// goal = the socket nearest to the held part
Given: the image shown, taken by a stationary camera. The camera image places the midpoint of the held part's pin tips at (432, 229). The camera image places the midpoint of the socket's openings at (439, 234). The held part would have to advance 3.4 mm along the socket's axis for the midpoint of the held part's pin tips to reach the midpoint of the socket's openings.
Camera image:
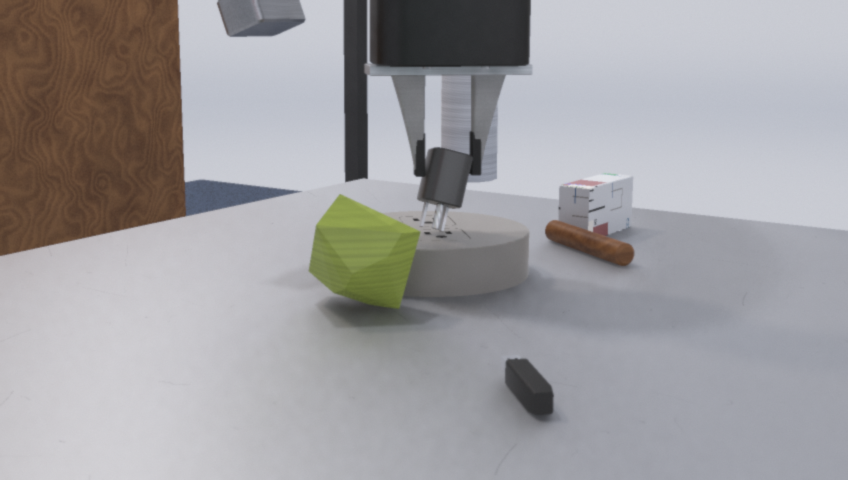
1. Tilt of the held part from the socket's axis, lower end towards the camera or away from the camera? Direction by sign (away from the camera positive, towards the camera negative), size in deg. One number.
-14
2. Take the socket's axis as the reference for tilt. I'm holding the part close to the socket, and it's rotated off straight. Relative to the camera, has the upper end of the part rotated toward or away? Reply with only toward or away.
away
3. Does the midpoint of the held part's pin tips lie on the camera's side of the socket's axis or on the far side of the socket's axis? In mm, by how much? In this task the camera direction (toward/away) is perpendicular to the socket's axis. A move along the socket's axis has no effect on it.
Can't tell exactly from this view: probably between 9.0 mm to the camera's side and 4.0 mm to the far side. I'd look again from closer, or from another side.
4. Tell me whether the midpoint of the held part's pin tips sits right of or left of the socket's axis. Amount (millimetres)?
left, 4.0 mm
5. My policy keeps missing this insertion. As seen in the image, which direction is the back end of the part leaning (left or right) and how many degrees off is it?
Right, 12 degrees
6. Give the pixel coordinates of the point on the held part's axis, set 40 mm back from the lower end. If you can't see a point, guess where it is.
(447, 163)
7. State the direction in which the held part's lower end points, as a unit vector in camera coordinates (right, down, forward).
[-0.22, 0.97, -0.04]
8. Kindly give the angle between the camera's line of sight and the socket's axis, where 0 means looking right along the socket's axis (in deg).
78°
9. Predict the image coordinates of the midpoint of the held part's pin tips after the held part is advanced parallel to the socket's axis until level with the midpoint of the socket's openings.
(432, 234)
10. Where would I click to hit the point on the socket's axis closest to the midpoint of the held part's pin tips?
(439, 228)
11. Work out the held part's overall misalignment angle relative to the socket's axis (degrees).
19°
